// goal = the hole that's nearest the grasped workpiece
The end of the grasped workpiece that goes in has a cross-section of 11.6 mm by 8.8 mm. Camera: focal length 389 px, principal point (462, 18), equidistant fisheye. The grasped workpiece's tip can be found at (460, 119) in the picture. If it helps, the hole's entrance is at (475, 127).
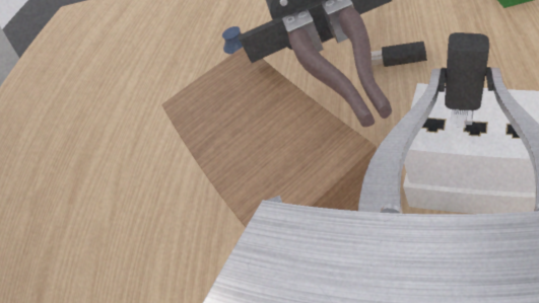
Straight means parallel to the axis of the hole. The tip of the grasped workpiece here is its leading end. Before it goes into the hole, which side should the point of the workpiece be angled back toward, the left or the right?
It should be angled back toward the right.

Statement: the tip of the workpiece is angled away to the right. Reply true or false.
false

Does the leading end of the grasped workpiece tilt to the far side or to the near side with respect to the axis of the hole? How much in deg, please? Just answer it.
1° to the near side

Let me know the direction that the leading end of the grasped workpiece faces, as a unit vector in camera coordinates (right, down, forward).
[-0.07, 0.81, 0.58]

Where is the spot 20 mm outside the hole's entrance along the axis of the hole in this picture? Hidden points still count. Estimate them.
(475, 103)

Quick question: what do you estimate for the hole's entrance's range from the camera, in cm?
21.7 cm

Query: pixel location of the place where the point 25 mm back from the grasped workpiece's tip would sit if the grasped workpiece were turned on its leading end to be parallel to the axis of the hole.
(459, 88)

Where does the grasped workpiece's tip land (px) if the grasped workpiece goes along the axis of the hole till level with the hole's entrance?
(461, 128)
